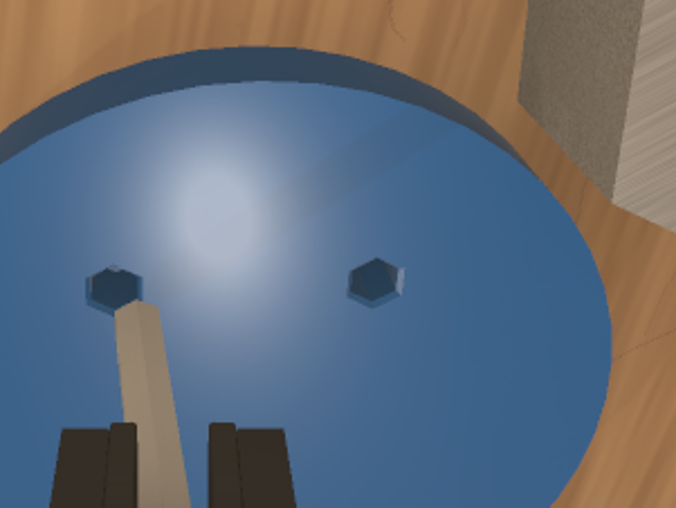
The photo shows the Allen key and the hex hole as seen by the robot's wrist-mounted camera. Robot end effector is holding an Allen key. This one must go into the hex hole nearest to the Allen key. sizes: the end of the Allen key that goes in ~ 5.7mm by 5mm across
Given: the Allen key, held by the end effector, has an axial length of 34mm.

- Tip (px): (136, 315)
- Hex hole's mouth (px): (114, 291)
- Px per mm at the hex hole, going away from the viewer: 7.0
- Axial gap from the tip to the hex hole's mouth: 2.0 mm
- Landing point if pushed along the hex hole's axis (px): (136, 302)
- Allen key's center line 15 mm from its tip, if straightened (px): (135, 431)

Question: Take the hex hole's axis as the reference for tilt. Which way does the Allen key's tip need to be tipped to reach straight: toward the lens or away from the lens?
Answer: Away from the lens, by 7°.

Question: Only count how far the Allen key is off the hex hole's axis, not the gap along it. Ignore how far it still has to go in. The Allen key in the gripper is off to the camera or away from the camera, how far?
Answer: Away from the camera, 1.7 mm.

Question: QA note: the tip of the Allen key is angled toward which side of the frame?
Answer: Left

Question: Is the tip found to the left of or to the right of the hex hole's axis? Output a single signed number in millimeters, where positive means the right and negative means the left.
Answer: 2.6

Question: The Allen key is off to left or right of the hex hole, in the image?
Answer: Right
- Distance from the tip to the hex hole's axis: 3.1 mm
